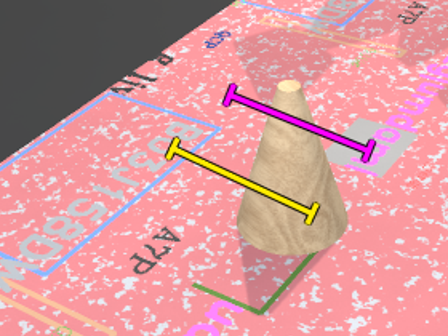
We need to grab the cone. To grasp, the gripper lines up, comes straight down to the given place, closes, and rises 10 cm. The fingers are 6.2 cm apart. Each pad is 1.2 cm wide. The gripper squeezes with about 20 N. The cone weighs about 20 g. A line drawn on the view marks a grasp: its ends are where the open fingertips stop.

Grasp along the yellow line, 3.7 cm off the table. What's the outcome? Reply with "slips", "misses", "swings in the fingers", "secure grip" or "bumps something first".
misses
